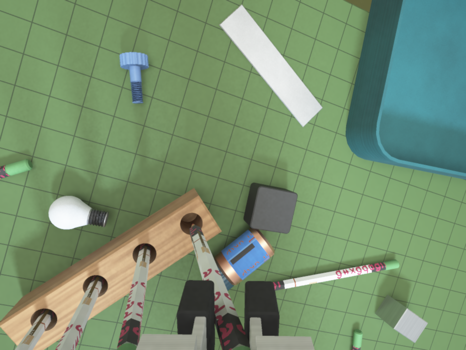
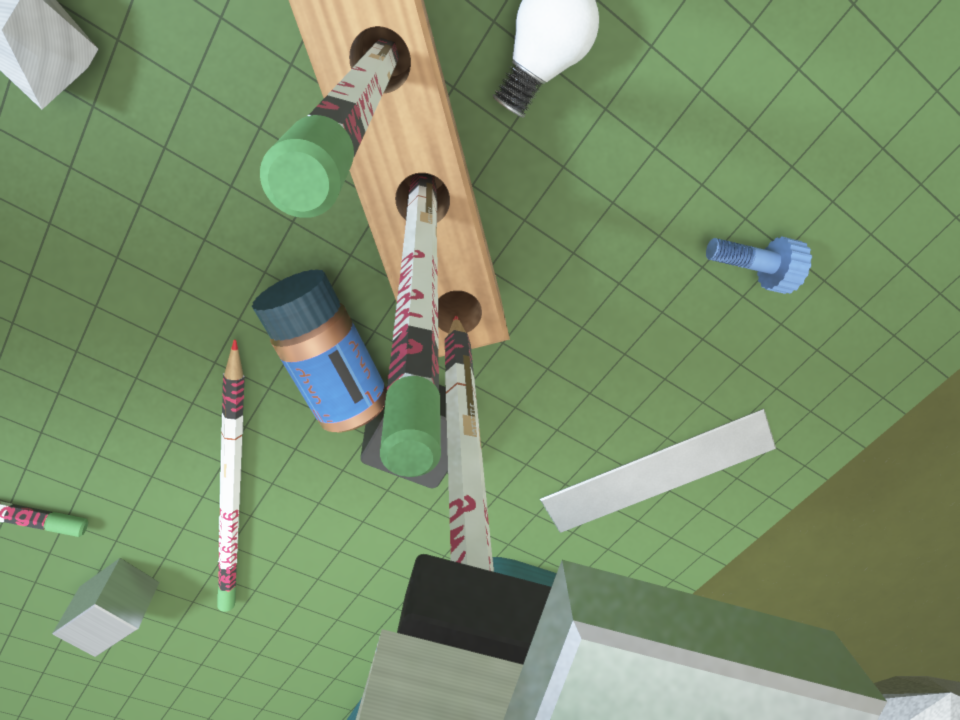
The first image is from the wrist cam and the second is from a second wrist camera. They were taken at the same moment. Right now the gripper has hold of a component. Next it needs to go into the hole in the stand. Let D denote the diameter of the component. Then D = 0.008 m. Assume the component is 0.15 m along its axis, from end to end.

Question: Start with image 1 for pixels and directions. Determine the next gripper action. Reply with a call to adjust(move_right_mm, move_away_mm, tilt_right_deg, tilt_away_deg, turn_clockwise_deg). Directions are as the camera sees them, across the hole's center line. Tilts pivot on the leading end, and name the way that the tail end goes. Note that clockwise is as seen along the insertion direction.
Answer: adjust(-0.8, -0.4, 0, 0, 0)
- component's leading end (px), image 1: (192,224)
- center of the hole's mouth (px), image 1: (191,223)
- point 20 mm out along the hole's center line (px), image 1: (194,232)
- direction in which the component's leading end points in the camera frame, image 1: [-0.22, -0.11, 0.97]
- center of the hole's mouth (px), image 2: (457,313)
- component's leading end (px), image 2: (456,317)
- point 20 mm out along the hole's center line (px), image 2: (459,344)
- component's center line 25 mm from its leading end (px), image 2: (458,357)
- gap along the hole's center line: 1.3 mm
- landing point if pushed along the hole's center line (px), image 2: (456,315)
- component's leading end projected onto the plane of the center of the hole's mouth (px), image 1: (192,223)
